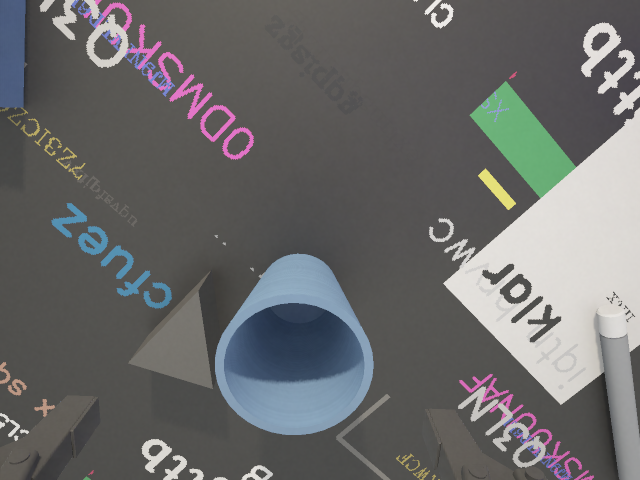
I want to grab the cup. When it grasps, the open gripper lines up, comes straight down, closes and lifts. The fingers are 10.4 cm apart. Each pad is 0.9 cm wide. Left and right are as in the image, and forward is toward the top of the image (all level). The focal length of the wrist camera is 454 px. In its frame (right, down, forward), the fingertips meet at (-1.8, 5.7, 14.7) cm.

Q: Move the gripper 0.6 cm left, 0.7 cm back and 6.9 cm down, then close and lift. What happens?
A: It's held firmly, and lifts cleanly.

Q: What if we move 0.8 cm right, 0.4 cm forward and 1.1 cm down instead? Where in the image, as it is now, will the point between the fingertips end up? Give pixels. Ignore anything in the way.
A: (289, 382)
